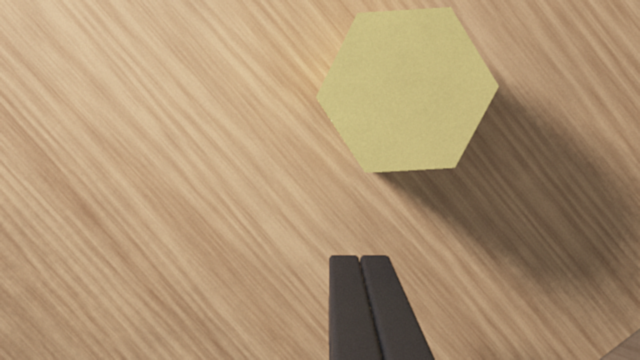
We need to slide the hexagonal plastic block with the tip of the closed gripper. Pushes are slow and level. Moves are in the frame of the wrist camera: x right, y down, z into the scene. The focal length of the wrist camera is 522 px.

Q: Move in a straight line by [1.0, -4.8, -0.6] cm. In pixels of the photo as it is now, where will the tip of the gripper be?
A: [397, 123]

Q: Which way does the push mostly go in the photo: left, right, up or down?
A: up

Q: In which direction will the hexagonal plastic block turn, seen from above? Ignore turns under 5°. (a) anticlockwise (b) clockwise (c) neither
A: c

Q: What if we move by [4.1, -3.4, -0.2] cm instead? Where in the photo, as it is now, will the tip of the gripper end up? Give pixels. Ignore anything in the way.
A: [507, 175]

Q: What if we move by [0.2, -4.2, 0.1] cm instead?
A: [366, 145]

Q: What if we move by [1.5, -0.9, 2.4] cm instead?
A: [398, 252]

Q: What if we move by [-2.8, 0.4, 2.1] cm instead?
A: [266, 292]
